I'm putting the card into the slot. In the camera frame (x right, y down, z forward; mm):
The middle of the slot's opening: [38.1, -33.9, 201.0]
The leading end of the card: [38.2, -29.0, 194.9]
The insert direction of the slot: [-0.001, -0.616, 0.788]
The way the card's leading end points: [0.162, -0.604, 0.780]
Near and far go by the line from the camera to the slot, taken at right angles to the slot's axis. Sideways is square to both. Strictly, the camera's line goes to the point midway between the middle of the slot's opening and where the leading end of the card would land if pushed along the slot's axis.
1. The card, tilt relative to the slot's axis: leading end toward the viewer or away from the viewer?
away
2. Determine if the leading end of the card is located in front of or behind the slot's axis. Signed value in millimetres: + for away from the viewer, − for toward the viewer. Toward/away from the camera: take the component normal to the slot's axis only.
0
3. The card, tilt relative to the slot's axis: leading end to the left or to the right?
right
